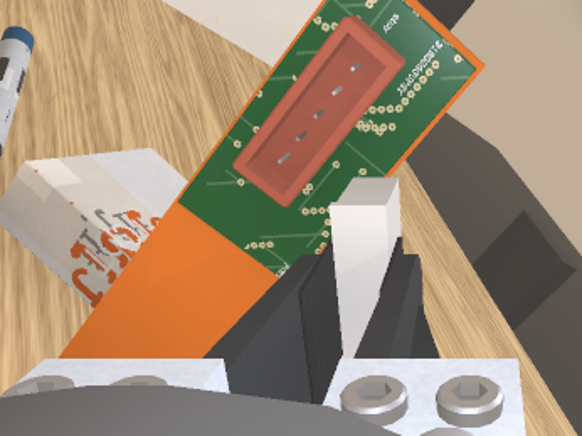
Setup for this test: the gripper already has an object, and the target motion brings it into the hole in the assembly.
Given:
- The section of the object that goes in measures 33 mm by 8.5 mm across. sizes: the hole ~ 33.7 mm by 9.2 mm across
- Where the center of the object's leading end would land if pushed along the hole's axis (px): (386, 244)
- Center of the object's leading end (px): (381, 259)
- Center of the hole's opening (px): (313, 117)

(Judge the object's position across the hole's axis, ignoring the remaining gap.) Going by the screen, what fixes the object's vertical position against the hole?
Bring it higher

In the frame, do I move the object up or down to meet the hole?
up
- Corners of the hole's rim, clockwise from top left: (347, 31), (386, 66), (282, 195), (244, 166)
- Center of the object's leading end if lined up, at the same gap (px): (302, 126)

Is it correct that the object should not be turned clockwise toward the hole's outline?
No

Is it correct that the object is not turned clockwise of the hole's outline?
Yes
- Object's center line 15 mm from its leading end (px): (369, 291)
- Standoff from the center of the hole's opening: 8.2 mm
